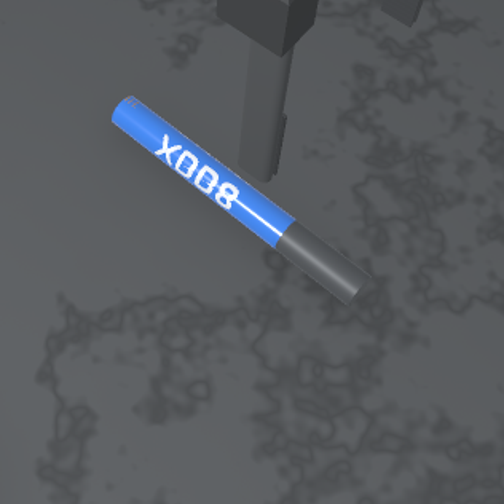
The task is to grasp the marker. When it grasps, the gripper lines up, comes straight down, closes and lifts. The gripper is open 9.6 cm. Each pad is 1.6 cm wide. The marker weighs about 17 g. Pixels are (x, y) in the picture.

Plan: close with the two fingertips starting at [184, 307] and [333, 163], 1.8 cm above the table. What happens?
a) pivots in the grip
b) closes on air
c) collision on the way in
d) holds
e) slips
b
